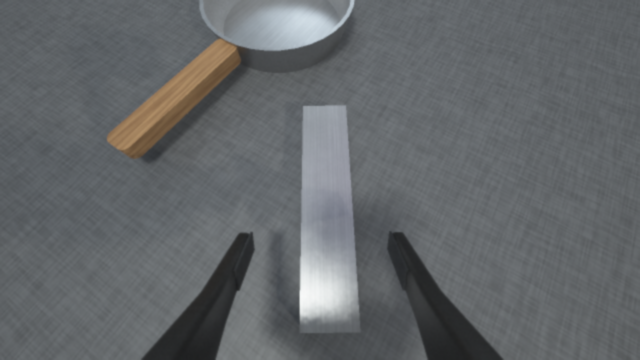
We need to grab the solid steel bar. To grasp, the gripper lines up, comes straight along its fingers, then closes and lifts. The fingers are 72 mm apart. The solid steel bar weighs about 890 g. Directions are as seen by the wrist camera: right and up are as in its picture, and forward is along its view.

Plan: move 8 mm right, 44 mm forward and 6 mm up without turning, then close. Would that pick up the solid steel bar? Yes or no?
Yes

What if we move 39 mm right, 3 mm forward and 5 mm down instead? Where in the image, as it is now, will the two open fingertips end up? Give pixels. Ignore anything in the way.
[325, 248] and [457, 248]

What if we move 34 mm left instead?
[190, 240] and [324, 240]

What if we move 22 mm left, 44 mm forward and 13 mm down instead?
[238, 244] and [340, 244]
